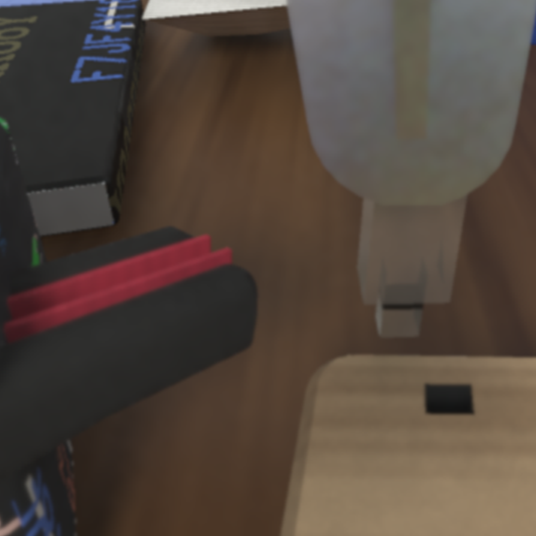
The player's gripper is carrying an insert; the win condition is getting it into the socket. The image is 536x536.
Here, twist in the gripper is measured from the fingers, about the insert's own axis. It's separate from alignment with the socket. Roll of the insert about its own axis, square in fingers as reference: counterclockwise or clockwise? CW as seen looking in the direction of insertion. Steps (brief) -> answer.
Across its tip, its midline runs from [377, 327] to [416, 326]
Square in the fingers, that would run from [377, 325] to [416, 329]
So it's rolled about 10° counterclockwise
Answer: counterclockwise
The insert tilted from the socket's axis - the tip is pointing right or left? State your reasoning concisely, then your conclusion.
Tip at [396, 327]
10 mm back along its center line: [405, 261]
If it were straight, that would be at [397, 263]
The difference has a component of 7.9 px right
At about 8.41 px/mm, that's 7.9 / 8.41 = 0.9 mm
Its top leans asin(0.9 / 10) = 5° that way, so its tip points left
Answer: left
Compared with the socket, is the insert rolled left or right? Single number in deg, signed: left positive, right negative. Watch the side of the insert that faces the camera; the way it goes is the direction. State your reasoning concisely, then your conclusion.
Across its tip, its midline runs from [377, 327] to [416, 326]
Matched to the socket, that would run from [377, 325] to [416, 329]
So it's rolled about 10° right
Answer: -10
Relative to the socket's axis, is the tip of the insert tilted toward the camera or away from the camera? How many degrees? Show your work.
If it were straight, the insert would be seen about 46° from end-on
It's seen about 50° from end-on
Its top leans 50 - 46 = 4° away from the camera, so its tip points toward the camera
Answer: 4° toward
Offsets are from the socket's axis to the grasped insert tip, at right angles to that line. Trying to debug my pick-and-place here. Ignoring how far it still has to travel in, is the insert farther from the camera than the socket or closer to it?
Farther
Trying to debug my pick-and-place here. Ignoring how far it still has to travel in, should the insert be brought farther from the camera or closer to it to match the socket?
Closer
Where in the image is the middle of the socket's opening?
[448, 398]
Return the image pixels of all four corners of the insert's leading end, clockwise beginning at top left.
[375, 318], [413, 317], [418, 336], [379, 338]
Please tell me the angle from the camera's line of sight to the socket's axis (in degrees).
41
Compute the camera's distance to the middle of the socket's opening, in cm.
8.5 cm
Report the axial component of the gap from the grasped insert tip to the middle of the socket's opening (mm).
2.6
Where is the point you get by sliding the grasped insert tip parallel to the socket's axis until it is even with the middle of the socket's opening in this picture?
[396, 342]
